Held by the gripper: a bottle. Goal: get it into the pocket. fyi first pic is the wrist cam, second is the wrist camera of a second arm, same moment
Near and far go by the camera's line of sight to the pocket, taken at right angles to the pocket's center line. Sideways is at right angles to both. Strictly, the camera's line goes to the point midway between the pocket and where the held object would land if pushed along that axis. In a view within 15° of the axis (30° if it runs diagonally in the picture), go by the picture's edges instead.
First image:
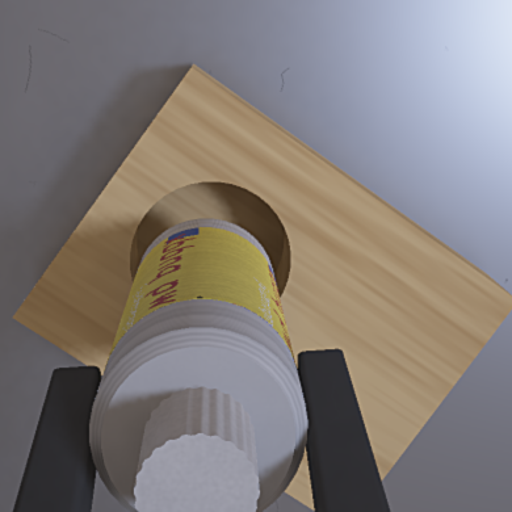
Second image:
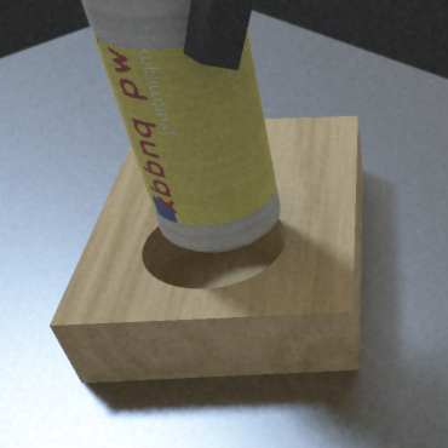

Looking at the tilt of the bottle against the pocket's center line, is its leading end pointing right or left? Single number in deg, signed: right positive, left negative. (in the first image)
0
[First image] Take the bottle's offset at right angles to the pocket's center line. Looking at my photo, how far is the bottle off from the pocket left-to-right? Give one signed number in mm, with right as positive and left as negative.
-1 mm
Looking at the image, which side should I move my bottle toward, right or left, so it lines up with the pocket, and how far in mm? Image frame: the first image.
Right, 1 mm
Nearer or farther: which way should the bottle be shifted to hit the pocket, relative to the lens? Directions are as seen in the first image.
Nearer
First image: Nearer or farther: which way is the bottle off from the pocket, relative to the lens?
Farther
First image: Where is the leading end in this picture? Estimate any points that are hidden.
(205, 282)
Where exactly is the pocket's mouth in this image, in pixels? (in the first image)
(211, 260)
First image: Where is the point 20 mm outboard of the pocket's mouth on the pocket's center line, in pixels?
(210, 289)
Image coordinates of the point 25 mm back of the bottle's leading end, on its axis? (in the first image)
(203, 326)
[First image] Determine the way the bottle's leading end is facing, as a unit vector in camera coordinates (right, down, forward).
[-0.06, -0.12, 0.99]
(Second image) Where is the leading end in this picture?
(222, 220)
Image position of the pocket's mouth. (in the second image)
(215, 242)
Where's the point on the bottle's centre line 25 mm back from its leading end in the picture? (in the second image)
(199, 134)
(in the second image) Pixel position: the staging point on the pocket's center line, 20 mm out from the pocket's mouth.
(196, 178)
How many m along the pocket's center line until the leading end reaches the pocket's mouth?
0.007 m
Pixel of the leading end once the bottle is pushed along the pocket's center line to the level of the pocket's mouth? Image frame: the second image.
(227, 240)
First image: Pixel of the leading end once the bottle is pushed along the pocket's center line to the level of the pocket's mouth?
(205, 273)
